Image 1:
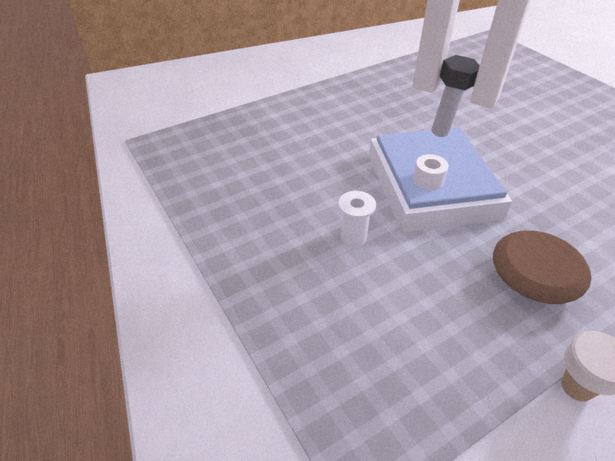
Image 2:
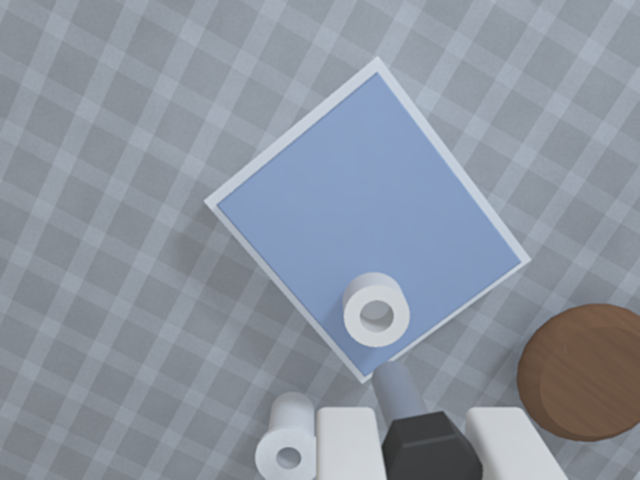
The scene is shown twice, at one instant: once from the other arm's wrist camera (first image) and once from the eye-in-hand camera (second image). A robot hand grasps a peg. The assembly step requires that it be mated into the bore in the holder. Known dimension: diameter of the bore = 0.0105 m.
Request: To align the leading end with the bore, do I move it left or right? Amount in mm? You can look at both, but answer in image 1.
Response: 0 mm
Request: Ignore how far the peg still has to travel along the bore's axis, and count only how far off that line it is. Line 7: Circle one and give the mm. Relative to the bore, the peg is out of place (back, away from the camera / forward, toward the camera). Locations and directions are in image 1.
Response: Forward, toward the camera, 6 mm
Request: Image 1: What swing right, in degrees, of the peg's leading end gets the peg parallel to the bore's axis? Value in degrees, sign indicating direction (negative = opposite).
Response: 5
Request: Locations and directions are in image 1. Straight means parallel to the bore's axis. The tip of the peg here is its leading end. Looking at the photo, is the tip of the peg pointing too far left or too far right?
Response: It's pointing too far left.
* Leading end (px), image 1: (439, 133)
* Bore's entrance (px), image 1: (432, 163)
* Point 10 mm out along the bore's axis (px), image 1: (435, 150)
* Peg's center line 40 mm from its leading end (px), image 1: (461, 70)
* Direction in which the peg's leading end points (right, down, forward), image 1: [-0.07, 0.67, 0.74]
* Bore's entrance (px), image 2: (376, 316)
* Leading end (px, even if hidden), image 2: (389, 376)
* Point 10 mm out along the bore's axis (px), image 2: (380, 328)
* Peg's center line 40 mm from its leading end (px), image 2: (430, 470)
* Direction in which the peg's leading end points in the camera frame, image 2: [-0.08, -0.23, 0.97]
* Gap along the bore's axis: 27 mm
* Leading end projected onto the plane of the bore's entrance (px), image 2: (379, 336)
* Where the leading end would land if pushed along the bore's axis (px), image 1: (430, 169)
